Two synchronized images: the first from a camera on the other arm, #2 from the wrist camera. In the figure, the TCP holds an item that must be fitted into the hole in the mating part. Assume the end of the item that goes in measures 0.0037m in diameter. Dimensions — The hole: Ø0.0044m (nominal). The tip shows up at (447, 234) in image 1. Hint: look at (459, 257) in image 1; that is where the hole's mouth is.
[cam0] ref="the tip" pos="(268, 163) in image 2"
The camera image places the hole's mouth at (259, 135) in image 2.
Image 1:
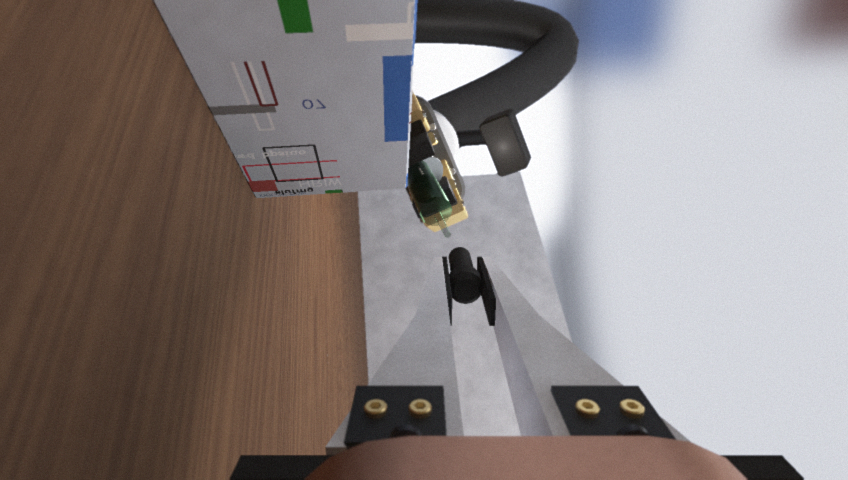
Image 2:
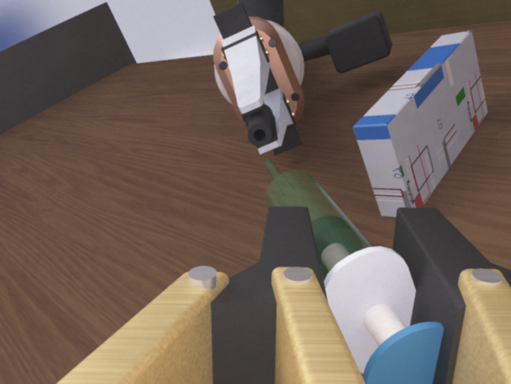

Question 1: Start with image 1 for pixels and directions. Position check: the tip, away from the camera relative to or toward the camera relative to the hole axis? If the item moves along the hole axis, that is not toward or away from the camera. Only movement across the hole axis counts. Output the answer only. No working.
Toward
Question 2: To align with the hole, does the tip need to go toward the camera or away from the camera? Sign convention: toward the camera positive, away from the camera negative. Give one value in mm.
-2.1
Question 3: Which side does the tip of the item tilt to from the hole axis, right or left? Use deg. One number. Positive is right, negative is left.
8.9
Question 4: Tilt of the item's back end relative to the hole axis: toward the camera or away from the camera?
Toward
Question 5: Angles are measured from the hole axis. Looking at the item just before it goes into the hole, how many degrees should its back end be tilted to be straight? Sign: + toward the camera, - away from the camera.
-13.3°
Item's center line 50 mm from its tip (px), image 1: (425, 191)
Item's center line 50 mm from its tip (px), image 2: (324, 241)
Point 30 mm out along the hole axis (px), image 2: (259, 158)
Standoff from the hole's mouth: 25.8 mm
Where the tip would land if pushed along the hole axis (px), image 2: (267, 142)
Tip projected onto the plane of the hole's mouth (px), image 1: (450, 253)
